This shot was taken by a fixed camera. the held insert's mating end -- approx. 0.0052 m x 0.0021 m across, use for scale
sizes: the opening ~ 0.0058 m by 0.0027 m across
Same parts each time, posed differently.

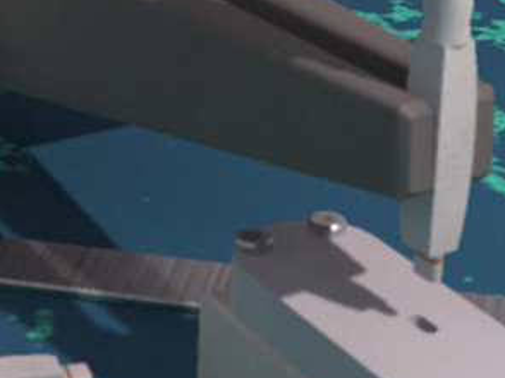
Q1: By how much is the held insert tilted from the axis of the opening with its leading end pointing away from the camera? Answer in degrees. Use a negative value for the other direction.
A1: -0.1
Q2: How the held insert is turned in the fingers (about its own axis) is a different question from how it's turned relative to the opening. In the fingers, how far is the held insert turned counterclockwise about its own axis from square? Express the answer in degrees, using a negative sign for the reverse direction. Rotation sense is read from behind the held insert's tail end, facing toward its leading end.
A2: 0.0
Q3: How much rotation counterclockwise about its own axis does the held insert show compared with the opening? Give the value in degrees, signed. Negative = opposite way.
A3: 2.8
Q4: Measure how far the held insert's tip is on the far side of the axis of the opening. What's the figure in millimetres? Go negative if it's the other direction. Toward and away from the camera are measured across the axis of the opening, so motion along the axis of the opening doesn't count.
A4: -0.1
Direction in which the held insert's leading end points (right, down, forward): [-0.02, 0.89, 0.45]
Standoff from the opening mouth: 8.2 mm

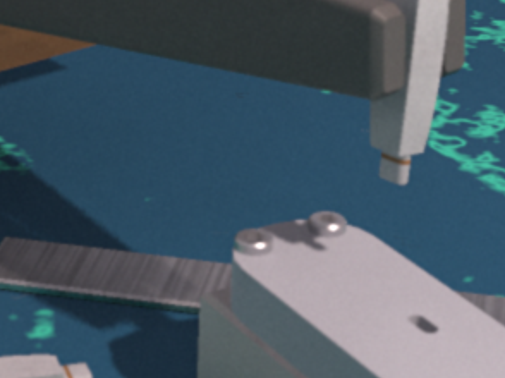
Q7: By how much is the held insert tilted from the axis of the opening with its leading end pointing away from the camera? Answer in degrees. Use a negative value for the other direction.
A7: -7.6
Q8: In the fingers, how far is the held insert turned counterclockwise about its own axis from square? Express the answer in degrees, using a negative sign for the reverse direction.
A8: 0.3
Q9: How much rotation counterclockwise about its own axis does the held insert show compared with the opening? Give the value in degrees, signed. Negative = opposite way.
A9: 8.5
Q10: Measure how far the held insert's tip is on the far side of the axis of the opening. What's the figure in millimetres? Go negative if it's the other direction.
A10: 14.4
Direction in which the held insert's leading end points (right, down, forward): [-0.09, 0.94, 0.34]
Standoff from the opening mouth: 16.4 mm

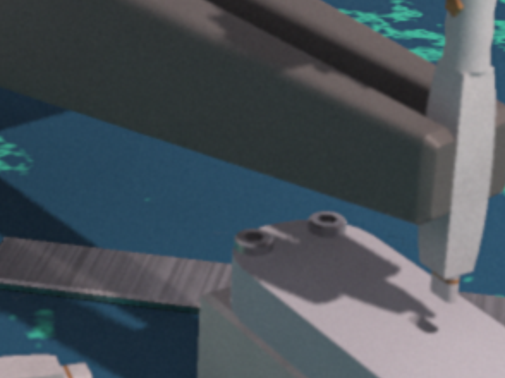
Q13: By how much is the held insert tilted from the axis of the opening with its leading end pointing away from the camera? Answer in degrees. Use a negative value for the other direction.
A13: 1.0
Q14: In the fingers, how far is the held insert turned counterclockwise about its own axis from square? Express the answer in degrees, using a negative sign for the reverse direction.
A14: -10.9
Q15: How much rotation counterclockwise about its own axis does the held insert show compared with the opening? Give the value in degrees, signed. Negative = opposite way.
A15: -0.5
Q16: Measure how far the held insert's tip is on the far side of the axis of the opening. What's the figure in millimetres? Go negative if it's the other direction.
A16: 2.4
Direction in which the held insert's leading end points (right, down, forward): [-0.03, 0.88, 0.47]
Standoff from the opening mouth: 3.9 mm

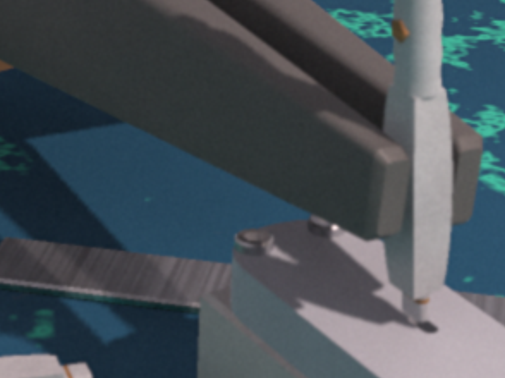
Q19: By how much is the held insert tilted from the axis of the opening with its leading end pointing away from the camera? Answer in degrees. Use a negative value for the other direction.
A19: 3.6
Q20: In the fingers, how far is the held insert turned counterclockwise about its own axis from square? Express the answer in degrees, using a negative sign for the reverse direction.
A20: 0.0
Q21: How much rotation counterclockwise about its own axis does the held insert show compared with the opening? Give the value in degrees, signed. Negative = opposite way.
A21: 0.0
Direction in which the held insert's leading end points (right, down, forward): [0.04, 0.87, 0.50]
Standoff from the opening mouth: 1.6 mm

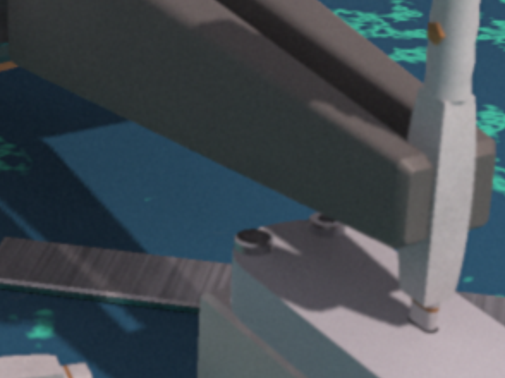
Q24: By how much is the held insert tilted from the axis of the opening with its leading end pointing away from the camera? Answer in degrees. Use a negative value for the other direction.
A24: 0.0
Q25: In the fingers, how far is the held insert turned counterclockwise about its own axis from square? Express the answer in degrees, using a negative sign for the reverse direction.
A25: 0.0
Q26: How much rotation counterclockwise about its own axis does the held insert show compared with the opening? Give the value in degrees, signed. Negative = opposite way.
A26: 0.0
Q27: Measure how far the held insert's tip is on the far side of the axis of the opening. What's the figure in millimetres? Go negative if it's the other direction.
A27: 0.0
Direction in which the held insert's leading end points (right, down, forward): [-0.04, 0.89, 0.45]
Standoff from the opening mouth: 0.2 mm

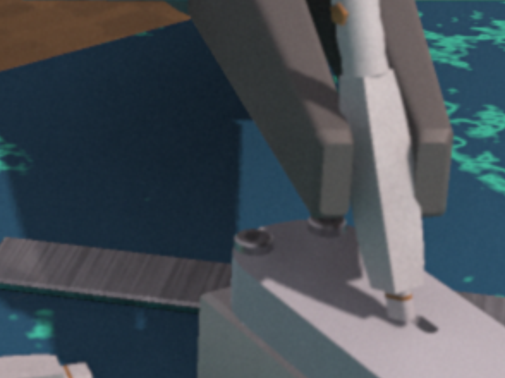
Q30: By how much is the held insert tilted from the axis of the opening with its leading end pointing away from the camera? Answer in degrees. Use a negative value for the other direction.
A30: -11.8
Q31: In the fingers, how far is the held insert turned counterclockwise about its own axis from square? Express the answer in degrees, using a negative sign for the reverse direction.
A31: 25.9
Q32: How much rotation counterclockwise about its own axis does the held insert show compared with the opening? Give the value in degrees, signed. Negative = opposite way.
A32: 2.0
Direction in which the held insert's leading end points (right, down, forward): [0.16, 0.96, 0.23]
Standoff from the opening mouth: 0.9 mm

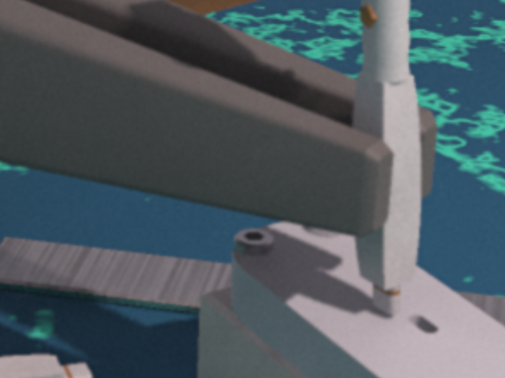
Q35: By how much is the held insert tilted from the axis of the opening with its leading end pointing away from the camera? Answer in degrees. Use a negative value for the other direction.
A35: -1.5
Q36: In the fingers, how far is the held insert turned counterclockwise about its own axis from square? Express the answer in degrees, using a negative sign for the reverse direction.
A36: -22.7
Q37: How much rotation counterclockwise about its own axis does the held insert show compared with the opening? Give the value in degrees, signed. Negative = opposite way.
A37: 1.0
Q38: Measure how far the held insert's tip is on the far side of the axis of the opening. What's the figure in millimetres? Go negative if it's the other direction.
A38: 2.2
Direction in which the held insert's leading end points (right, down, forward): [0.04, 0.91, 0.42]
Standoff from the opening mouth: 0.9 mm

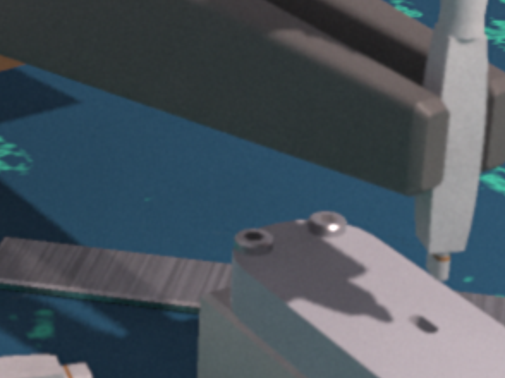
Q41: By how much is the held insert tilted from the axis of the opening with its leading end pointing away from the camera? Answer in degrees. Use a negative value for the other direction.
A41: -0.6
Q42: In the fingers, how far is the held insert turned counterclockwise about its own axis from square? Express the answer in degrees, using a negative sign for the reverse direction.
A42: -26.1
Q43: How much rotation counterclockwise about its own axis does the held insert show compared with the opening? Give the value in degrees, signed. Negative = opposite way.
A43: -18.3
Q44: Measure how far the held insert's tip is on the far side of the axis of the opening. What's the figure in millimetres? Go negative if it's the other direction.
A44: -2.9
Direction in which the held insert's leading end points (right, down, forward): [-0.04, 0.89, 0.44]
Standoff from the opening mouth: 10.2 mm
